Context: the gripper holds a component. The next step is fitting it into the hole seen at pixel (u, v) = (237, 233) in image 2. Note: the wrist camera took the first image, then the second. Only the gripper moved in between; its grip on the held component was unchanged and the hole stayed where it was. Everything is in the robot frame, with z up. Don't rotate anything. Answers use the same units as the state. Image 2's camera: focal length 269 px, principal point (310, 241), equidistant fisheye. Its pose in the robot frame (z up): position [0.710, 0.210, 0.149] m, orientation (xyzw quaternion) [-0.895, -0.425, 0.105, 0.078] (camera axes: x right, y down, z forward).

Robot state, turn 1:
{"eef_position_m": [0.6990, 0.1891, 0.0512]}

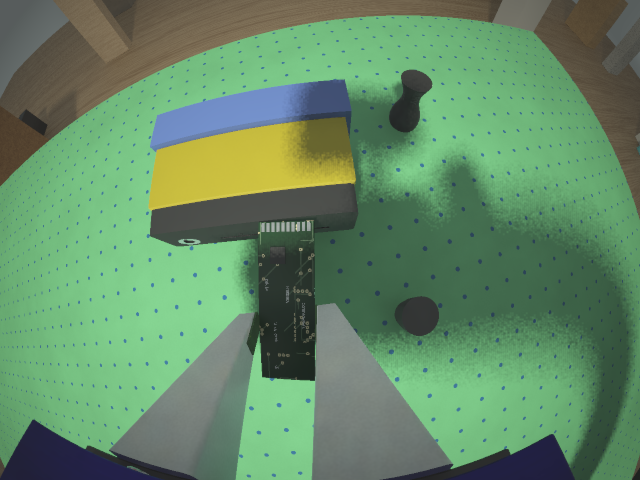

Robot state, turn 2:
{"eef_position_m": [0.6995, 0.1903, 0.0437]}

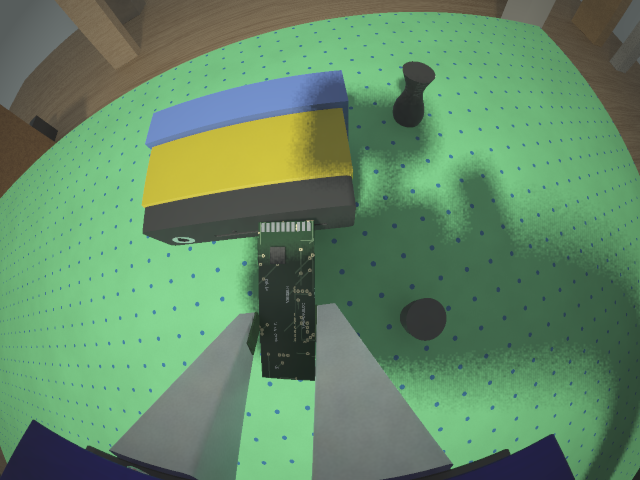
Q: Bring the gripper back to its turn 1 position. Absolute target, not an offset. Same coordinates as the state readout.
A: [0.6990, 0.1891, 0.0512]
